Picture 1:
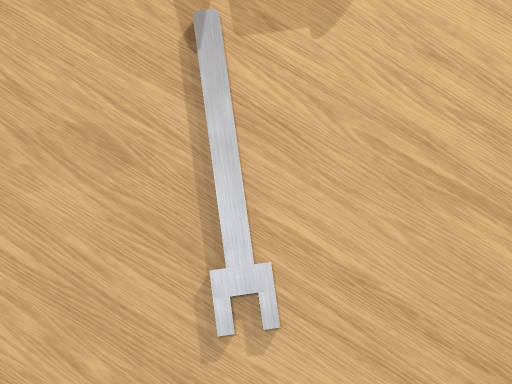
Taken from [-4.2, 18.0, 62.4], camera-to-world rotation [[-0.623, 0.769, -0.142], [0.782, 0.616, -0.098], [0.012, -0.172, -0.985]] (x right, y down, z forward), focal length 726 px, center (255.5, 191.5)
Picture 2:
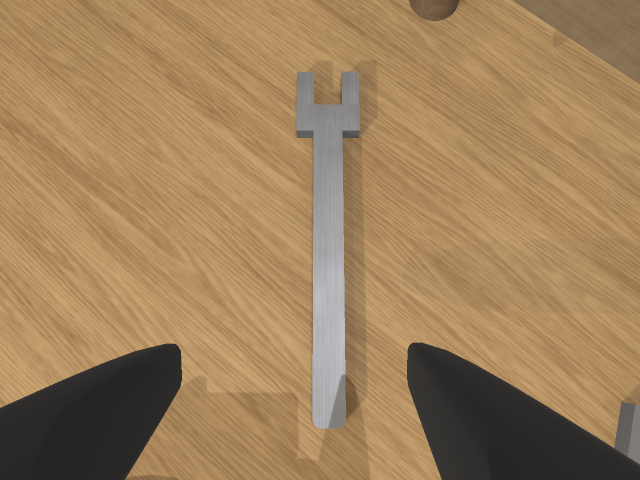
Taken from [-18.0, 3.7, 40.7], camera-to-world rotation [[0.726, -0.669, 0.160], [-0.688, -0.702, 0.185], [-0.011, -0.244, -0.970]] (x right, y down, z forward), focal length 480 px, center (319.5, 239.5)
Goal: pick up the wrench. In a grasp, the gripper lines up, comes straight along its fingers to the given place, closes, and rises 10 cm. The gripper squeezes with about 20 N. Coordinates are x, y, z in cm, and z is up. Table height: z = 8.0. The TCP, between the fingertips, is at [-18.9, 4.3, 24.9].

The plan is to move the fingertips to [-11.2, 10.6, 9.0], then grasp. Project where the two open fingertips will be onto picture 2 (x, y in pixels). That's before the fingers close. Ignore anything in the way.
[276, 216] and [381, 215]

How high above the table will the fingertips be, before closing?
1.0 cm

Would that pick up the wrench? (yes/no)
yes

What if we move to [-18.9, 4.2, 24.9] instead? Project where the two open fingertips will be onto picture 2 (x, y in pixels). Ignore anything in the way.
[184, 368] and [409, 367]

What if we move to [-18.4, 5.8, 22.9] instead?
[181, 324] and [377, 323]

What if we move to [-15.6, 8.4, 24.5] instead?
[182, 214] and [385, 212]

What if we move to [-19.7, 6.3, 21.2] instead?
[161, 341] and [341, 340]
